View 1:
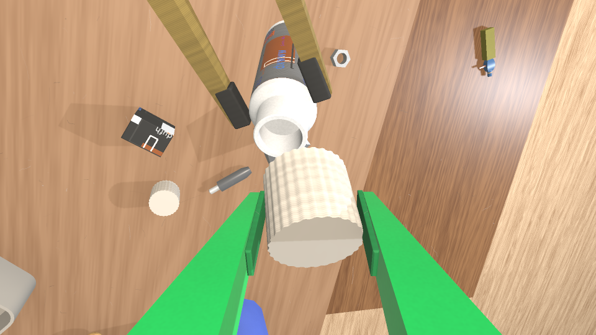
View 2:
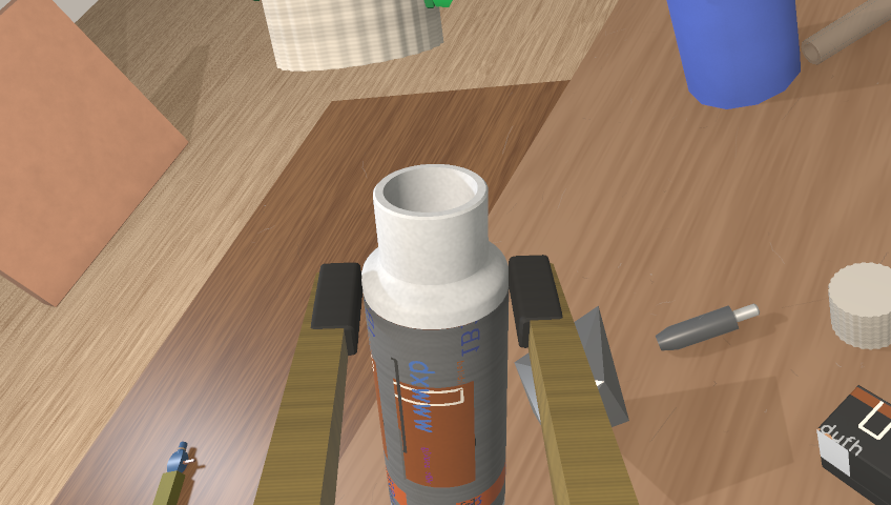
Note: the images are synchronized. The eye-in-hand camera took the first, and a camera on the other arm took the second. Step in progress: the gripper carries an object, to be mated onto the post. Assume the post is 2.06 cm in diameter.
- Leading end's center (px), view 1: (304, 176)
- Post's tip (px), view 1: (280, 137)
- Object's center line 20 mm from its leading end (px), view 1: (314, 230)
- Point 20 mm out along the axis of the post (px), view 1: (276, 173)
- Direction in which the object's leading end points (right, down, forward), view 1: [-0.12, -0.73, 0.67]
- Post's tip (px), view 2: (430, 188)
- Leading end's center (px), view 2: (361, 52)
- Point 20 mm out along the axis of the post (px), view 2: (424, 78)
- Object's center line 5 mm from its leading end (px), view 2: (355, 19)
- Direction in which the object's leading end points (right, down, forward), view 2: [0.13, 0.90, 0.42]
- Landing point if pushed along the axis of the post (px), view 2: (375, 188)
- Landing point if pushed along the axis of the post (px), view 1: (305, 132)

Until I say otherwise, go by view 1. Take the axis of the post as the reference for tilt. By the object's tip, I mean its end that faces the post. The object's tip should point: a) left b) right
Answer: b

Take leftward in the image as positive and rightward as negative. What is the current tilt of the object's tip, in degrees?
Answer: 8°

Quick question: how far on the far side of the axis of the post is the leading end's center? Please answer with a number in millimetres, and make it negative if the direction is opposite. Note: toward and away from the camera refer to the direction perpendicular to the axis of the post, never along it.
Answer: -3.4

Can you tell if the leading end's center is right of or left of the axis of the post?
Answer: Right

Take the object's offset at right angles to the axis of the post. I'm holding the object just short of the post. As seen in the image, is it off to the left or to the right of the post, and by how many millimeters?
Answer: To the right, 9.2 mm

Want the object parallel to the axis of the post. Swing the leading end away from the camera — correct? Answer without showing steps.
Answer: Yes

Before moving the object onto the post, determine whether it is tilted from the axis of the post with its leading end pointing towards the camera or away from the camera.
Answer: Towards
